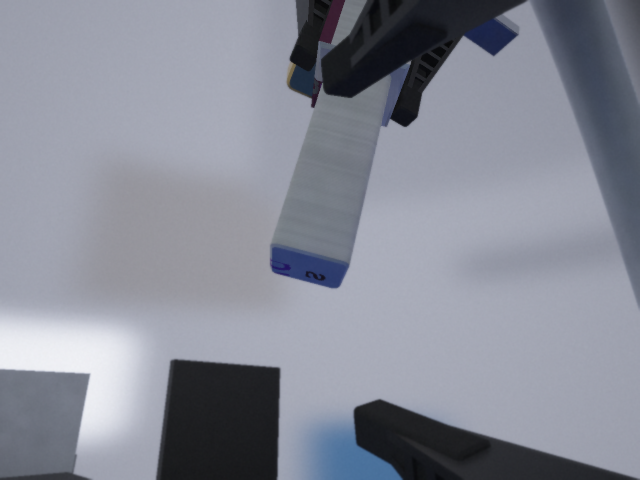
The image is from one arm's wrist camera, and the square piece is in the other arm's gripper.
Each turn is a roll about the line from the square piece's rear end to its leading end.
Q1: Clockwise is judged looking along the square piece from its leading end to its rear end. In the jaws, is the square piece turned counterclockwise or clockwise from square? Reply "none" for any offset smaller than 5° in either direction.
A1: counterclockwise
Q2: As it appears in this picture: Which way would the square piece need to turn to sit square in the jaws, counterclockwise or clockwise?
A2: clockwise
